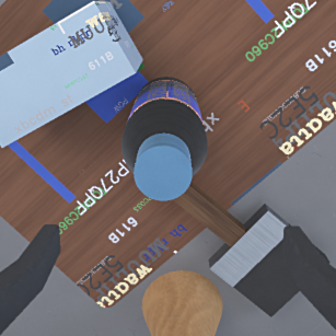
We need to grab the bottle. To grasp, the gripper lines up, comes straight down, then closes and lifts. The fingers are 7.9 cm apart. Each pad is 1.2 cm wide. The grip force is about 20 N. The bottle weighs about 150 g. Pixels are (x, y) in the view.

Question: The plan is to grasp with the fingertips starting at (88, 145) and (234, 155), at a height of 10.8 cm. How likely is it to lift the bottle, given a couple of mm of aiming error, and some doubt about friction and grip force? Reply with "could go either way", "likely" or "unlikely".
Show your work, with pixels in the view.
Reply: Way in: clear.
The fingers overlap it by 2.7 cm from their tips.
Width at the pads: 3.3 cm
Once gripped, the pads press on it about 30° from head-on.
Weight: about 150 g
Center of mass: (165, 128), 0.2 cm horizontally from the middle of where it's gripped
The pads can hold that.
Answer: likely
